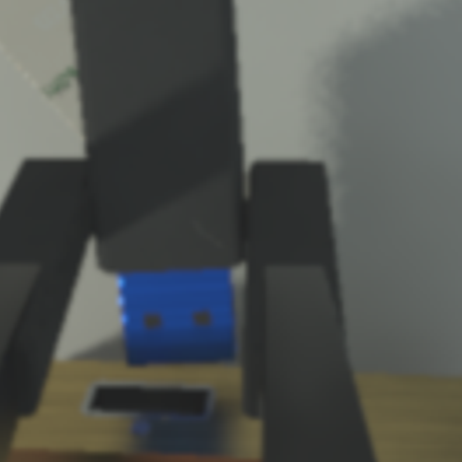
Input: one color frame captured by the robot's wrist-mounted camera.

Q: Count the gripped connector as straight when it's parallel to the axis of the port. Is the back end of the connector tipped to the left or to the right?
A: left

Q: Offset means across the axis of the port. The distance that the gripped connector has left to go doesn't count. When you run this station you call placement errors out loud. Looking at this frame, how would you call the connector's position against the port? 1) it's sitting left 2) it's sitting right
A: 2

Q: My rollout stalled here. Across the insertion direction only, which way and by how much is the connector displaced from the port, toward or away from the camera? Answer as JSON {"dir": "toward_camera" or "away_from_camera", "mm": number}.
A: {"dir": "away_from_camera", "mm": 3.8}
